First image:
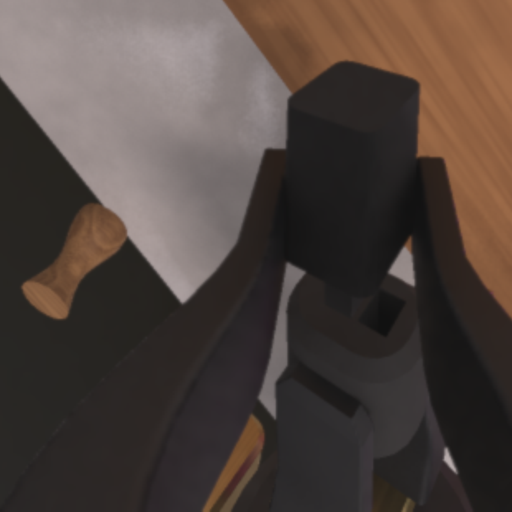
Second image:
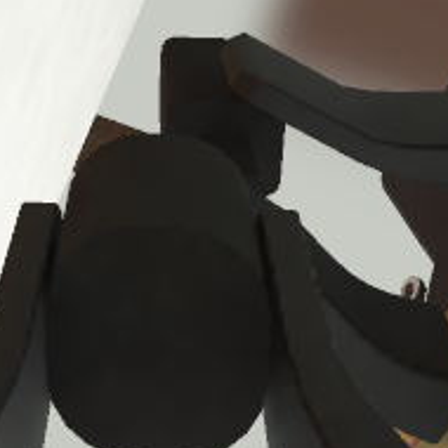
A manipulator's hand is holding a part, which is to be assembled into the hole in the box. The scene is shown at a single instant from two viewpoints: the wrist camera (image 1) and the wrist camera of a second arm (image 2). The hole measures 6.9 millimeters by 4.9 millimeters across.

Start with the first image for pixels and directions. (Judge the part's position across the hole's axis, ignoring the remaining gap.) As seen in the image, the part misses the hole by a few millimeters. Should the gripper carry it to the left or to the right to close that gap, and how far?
To the right, 4.8 mm
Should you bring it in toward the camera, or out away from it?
Out away from it
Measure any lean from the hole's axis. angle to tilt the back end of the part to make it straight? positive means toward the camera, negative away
+2°
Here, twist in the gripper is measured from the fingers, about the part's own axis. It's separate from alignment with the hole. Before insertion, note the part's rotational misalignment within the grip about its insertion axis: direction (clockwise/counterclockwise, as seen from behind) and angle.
Clockwise, 28°
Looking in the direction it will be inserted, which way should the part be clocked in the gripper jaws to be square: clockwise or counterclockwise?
Counterclockwise
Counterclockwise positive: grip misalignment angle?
-28°
